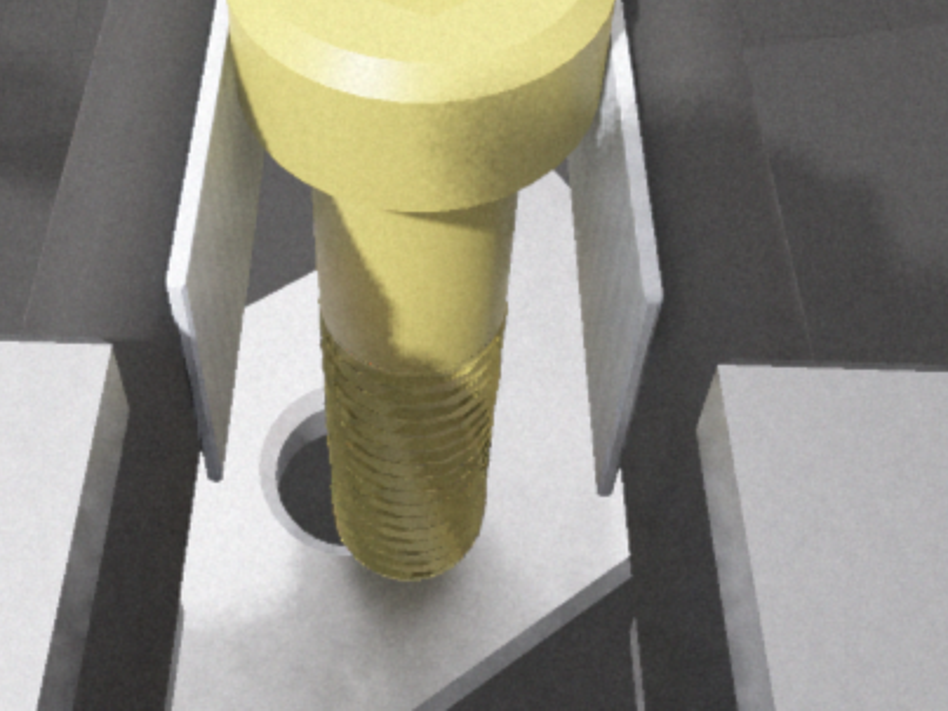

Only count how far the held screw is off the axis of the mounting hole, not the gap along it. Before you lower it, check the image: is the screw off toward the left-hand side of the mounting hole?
No
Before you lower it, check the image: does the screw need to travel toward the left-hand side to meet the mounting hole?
Yes
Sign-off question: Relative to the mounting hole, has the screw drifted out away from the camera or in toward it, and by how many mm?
In toward the camera, 7 mm
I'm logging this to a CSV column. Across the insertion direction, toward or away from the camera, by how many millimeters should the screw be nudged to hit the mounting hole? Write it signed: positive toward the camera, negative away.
-7
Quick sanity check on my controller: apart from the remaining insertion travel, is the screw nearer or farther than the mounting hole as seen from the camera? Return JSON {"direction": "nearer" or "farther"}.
{"direction": "nearer"}
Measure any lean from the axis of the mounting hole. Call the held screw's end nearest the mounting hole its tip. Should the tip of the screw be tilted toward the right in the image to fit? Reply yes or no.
no
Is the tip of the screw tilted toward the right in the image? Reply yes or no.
yes
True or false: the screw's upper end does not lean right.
true
